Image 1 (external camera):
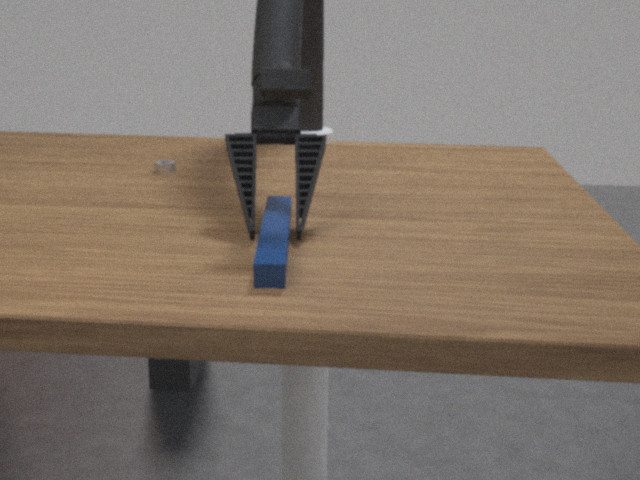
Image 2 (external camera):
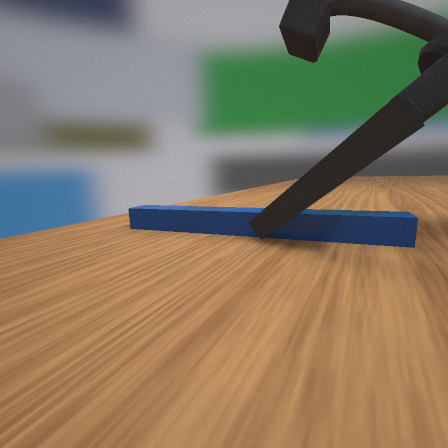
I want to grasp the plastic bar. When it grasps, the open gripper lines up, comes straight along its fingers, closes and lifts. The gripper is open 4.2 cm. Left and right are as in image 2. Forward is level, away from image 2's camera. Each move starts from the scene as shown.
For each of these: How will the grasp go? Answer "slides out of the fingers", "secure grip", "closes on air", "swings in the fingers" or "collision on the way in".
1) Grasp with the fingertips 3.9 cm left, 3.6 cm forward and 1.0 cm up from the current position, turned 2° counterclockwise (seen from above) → collision on the way in
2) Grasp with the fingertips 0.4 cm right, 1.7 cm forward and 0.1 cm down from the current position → collision on the way in
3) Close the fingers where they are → secure grip
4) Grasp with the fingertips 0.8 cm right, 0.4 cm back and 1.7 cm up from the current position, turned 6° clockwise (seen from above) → secure grip
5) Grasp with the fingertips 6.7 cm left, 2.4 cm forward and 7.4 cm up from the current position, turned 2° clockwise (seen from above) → closes on air
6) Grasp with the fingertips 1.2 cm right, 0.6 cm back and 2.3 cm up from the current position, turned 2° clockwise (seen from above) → closes on air
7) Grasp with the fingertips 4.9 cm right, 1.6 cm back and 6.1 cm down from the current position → collision on the way in
